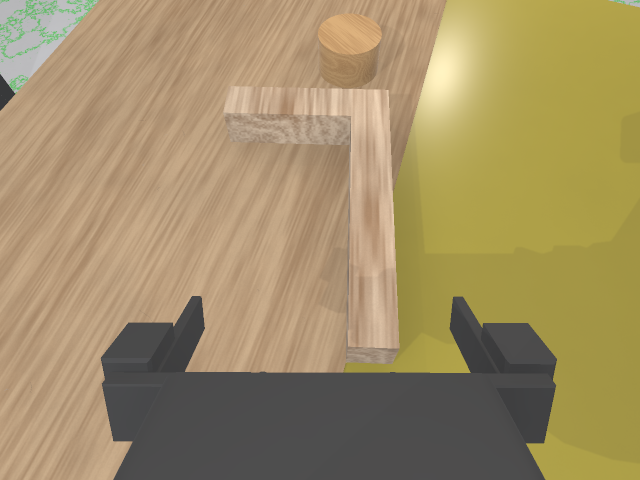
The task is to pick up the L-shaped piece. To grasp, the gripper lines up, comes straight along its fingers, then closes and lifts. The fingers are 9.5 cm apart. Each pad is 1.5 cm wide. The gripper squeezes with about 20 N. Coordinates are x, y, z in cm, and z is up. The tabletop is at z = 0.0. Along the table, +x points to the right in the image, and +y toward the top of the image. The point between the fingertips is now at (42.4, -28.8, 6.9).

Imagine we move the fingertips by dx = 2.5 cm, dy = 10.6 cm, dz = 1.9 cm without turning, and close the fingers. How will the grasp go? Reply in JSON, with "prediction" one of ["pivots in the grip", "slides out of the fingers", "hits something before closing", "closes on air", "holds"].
{"prediction": "closes on air"}

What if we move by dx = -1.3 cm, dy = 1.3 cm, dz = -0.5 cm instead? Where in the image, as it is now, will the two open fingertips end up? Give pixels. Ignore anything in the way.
(179, 287) and (411, 288)

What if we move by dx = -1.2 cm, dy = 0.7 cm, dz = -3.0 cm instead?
(194, 320) and (405, 321)

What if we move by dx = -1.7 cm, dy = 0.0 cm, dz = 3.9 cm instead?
(121, 268) and (426, 268)

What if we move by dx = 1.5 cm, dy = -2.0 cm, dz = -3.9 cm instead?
(251, 387) and (469, 388)
